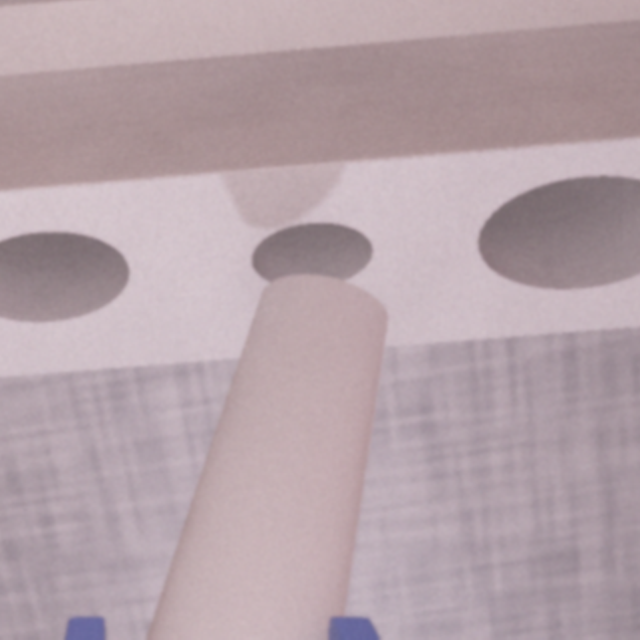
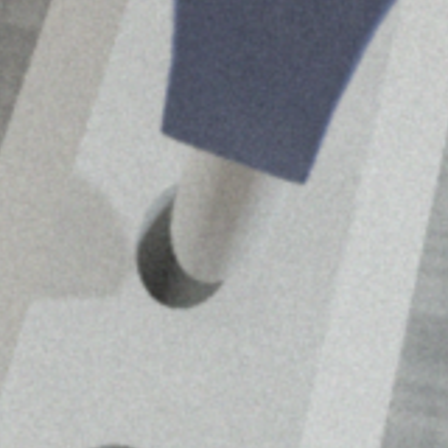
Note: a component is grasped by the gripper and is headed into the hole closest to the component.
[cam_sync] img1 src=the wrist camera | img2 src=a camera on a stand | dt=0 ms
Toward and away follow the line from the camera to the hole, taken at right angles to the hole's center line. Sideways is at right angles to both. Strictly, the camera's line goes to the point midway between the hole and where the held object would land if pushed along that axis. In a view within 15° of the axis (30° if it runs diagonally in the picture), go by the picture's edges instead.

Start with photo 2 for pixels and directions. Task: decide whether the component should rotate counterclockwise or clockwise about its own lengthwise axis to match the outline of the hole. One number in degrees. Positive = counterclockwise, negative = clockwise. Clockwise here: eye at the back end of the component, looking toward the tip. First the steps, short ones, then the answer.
Across its tip, its midline runs from (189, 194) to (263, 222)
Matched to the hole, that would run from (188, 197) to (264, 219)
So it's rolled about 5° clockwise
=> 5
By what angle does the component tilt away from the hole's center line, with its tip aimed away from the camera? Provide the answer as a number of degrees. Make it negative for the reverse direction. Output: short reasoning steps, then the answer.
If it were straight, the component would be seen about 35° from end-on
It's seen about 16° from end-on
Its back end leans 35 - 16 = 19° towards the camera, so its tip points away from the camera
=> 19
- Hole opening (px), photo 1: (312, 255)
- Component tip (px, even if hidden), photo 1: (324, 304)
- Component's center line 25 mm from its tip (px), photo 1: (297, 415)
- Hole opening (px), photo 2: (187, 242)
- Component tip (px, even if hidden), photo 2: (225, 208)
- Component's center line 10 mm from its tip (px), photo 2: (234, 184)
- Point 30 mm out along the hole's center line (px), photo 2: (231, 87)
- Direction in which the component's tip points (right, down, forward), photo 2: [0.08, 0.31, 0.95]
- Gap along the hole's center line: 8.6 mm
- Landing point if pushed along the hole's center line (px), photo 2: (213, 250)
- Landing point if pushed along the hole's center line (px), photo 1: (312, 273)
